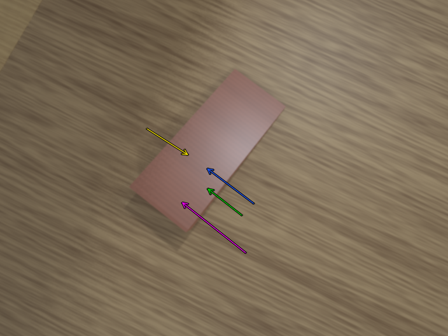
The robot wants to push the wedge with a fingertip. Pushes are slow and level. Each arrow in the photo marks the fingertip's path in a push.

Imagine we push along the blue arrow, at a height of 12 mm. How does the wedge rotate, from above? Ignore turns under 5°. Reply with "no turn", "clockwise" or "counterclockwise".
no turn

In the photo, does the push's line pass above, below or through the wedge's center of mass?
Through it

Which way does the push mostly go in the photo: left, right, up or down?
left

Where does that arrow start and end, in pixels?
From [253, 203] to [207, 168]
